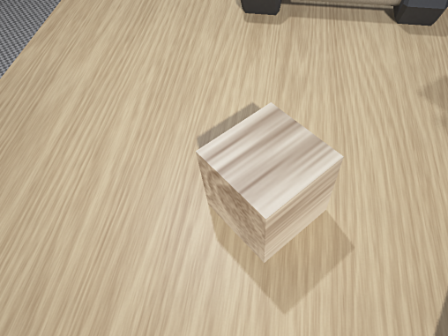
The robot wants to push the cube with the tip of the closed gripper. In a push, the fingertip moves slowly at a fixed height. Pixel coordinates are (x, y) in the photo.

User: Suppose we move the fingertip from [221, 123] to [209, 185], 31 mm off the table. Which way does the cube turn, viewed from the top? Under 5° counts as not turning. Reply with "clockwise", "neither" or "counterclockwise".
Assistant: counterclockwise
